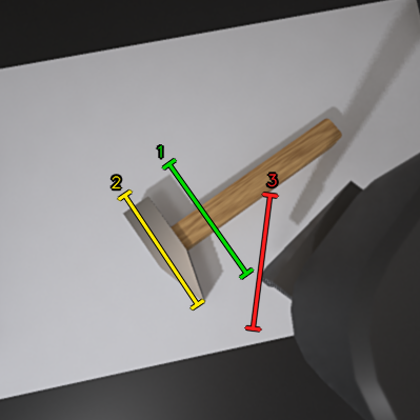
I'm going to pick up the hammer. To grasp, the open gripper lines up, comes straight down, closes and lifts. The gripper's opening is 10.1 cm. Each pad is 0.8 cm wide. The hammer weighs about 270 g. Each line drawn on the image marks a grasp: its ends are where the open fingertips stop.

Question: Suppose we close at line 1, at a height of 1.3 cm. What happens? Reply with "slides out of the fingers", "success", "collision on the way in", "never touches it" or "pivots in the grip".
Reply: success
